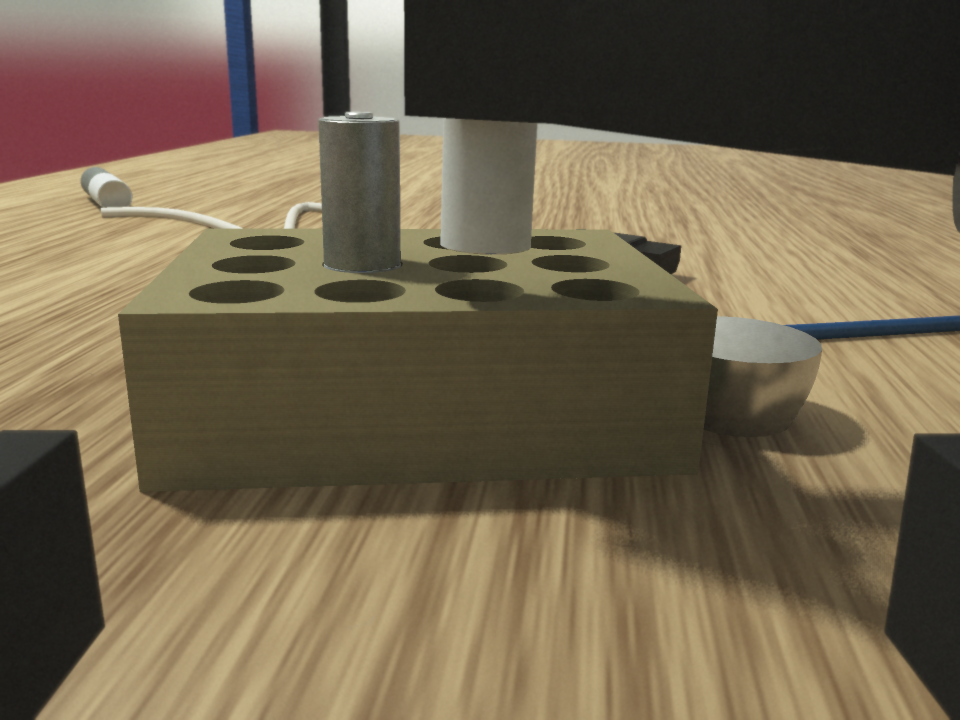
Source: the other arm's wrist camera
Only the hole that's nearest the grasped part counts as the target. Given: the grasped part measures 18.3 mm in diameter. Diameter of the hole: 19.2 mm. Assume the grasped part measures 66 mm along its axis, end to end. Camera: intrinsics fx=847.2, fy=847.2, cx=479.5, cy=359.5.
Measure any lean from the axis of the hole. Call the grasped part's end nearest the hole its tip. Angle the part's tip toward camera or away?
away
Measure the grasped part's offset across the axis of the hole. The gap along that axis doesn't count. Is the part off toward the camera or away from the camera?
toward the camera
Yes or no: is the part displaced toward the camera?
Yes
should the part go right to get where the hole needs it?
no
